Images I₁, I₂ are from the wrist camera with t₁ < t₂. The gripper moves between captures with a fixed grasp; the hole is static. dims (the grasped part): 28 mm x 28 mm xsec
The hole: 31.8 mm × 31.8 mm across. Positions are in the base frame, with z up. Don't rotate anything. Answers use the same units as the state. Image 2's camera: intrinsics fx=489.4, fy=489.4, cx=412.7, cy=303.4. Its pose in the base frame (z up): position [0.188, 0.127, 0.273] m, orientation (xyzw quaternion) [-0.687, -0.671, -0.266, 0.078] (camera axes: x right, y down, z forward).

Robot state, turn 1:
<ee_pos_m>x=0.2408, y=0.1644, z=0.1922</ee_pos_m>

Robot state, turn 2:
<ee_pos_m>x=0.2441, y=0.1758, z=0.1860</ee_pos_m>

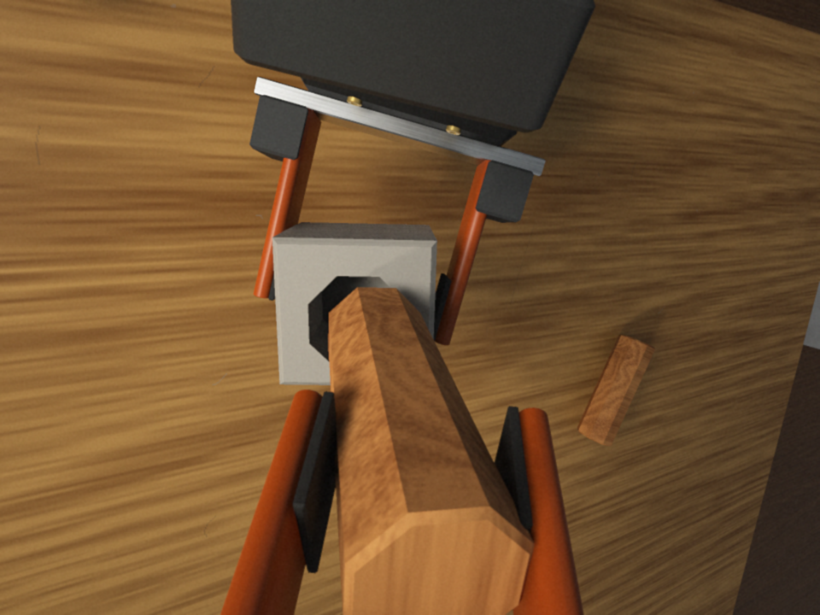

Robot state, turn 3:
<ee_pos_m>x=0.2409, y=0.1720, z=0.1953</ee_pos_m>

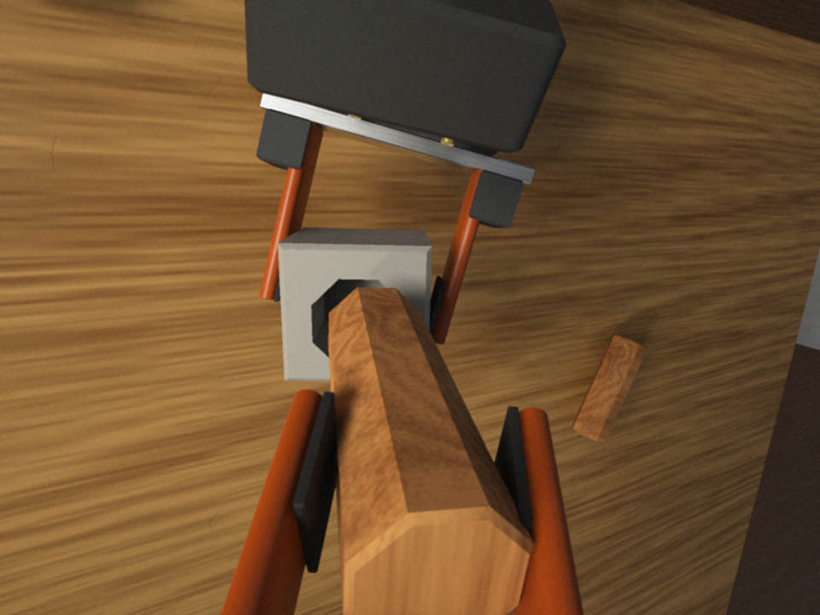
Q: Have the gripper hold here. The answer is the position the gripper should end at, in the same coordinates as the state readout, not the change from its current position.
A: x=0.2409, y=0.1720, z=0.1953
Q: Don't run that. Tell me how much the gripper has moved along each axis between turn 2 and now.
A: x=-0.0032, y=-0.0038, z=0.0093
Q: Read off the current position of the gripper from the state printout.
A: x=0.2409, y=0.1720, z=0.1953
